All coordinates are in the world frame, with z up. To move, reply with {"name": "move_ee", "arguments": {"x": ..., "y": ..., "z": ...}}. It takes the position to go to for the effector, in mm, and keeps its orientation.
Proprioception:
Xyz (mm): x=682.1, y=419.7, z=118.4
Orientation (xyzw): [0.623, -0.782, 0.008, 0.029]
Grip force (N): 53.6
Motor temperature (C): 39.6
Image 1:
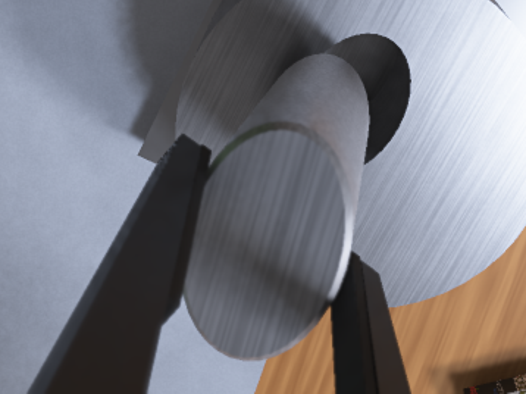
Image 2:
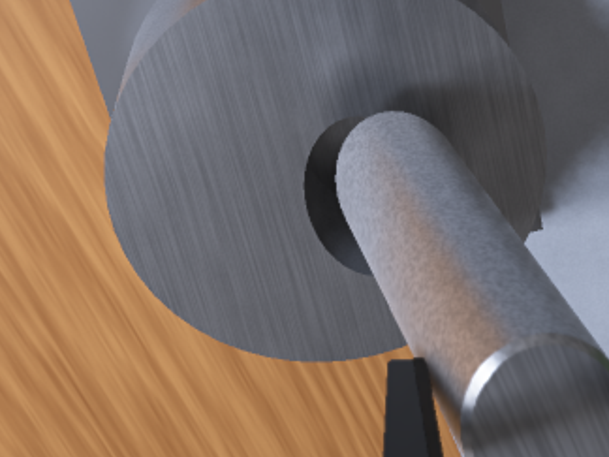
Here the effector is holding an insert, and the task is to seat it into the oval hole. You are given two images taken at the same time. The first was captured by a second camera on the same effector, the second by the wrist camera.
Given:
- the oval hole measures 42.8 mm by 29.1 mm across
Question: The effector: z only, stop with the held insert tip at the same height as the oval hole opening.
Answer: {"name": "move_ee", "arguments": {"x": 682.1, "y": 419.7, "z": 107.8}}

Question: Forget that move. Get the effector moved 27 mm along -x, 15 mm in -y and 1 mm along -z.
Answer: {"name": "move_ee", "arguments": {"x": 655.1, "y": 404.7, "z": 117.4}}
